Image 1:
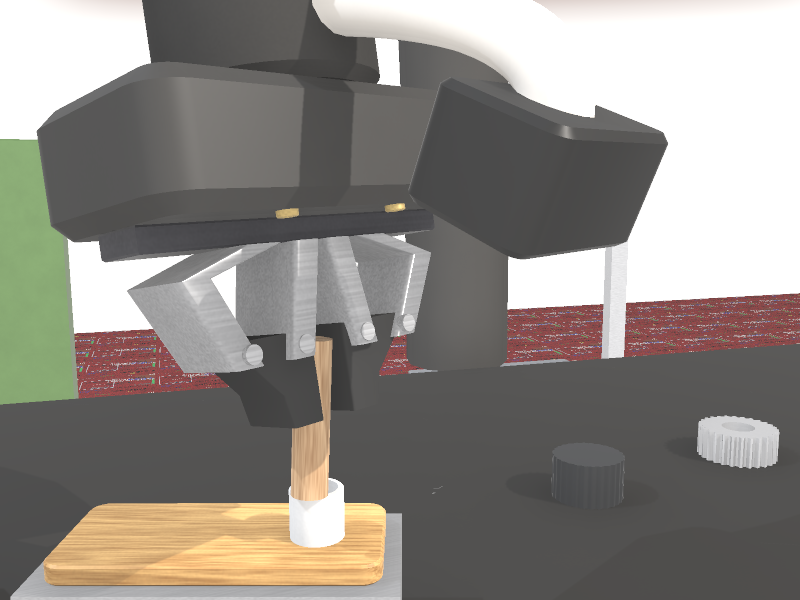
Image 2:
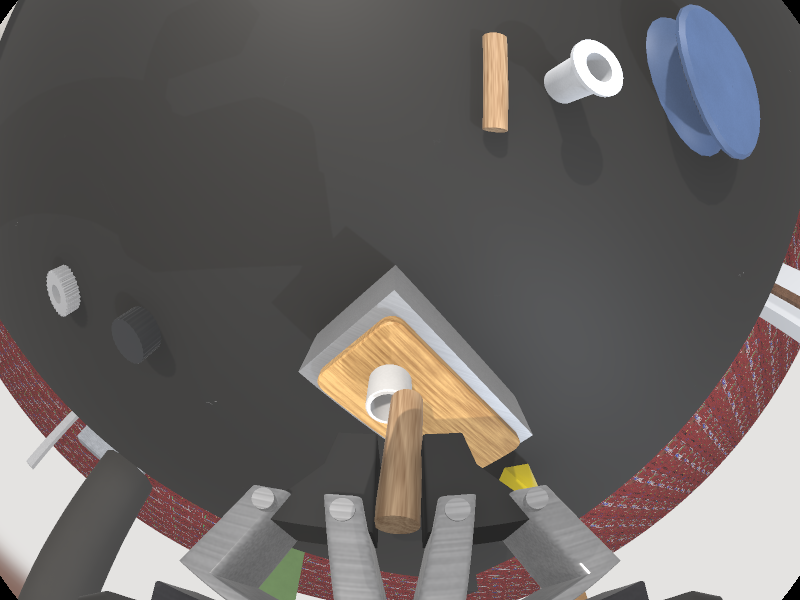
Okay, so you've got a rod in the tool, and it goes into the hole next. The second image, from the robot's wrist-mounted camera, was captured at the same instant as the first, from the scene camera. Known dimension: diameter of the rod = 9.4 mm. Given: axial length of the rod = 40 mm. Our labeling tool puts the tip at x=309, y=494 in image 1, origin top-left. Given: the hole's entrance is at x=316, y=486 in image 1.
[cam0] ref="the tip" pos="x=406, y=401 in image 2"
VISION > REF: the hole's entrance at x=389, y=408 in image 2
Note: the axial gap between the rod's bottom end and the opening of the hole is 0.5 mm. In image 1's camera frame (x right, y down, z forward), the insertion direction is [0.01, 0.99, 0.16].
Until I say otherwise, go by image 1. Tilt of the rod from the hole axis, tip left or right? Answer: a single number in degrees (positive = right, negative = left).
-3

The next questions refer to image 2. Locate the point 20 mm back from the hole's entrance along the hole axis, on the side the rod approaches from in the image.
x=386, y=460

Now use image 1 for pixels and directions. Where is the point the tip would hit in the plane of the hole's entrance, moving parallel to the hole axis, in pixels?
x=309, y=496

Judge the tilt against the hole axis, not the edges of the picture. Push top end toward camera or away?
toward

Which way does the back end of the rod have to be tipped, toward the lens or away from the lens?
Toward the lens

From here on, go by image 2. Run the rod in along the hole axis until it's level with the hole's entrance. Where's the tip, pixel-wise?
x=406, y=400

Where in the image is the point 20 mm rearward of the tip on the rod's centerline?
x=402, y=454

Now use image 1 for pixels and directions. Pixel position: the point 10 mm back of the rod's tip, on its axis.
x=310, y=455

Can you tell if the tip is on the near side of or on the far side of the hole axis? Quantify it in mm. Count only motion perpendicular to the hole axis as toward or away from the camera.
5.9 mm to the near side

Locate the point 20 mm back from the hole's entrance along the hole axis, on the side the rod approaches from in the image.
x=314, y=412
